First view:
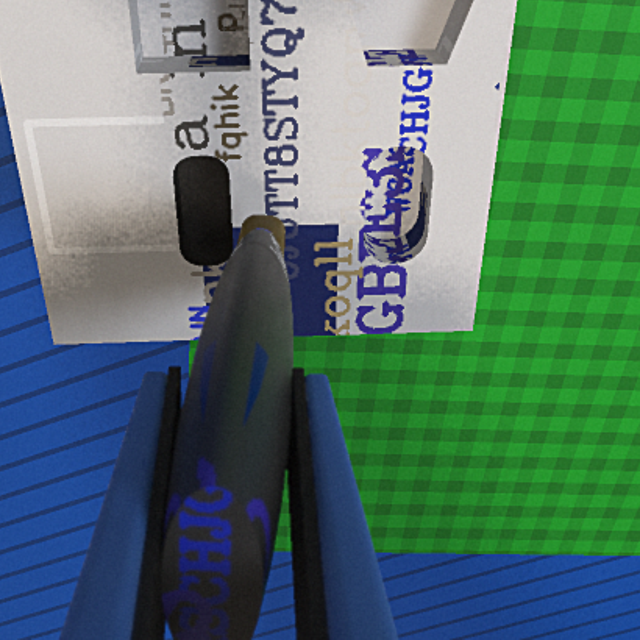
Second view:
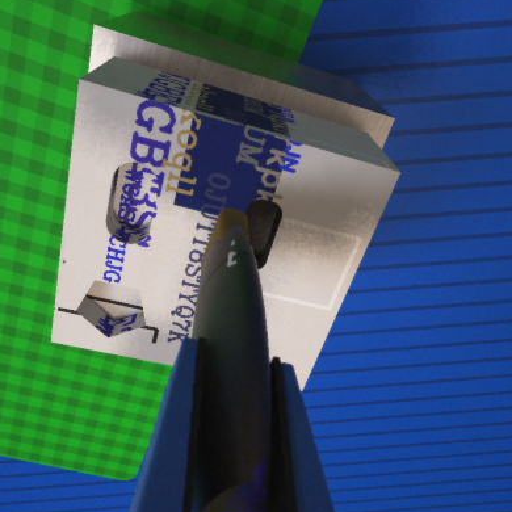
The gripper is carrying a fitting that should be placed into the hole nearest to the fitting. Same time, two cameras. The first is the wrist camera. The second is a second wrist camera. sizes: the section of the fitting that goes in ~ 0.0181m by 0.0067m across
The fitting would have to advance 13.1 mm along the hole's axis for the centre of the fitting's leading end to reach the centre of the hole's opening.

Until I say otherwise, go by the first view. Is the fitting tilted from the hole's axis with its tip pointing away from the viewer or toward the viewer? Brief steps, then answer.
If it were straight, the fitting would be seen about 31° from end-on
It's seen about 24° from end-on
Its tail end leans 31 - 24 = 7° toward the viewer, so its tip points away from the viewer
=> Away

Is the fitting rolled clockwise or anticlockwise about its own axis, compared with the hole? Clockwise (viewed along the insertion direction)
Clockwise

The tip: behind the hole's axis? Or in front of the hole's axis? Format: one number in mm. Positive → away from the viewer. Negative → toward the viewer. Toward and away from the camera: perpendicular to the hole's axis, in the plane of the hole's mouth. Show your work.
The first view: tip at (262, 267), hole at (204, 213)
The second view: tip at (223, 239), hole at (257, 236)
Let g be the gap along the axis, d the offset away from the first view's camera, and s the offset to the right in the first view
s ≈ 9.7 mm
In the first view it looks 7.4 mm out along the axis: 0.46 g + 0.88 d - 0.07 s = 7.4
In the second view it looks 0.2 mm out along the axis: 0.44 g - 0.81 d - 0.38 s = 0.2
Solving: g = 13.1 mm, d = 2.3 mm
=> 2.3

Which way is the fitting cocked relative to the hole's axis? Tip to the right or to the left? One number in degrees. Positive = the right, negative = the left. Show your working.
Tip at (262, 267)
50 mm back along its center line: (230, 471)
If it were straight, that would be at (268, 524)
The difference has a component of 41.6 px to the left
At about 10.08 px/mm, that's 41.6 / 10.08 = 4.1 mm
Its tail end leans asin(4.1 / 50) = 5° that way, so its tip points to the right
=> 5

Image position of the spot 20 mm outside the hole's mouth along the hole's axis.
(197, 276)

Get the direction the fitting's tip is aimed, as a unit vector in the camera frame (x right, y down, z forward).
[0.03, -0.39, 0.92]

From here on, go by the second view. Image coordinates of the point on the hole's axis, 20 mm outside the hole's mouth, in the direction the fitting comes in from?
(260, 275)

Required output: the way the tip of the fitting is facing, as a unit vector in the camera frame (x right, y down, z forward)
[-0.07, -0.64, 0.76]

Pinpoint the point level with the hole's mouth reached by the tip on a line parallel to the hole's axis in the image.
(224, 216)

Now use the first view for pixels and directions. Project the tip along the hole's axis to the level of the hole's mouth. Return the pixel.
(260, 227)

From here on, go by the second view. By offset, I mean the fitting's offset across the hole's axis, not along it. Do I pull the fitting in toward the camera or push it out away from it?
Push it out away from the camera, 5.6 mm.

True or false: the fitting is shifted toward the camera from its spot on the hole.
True
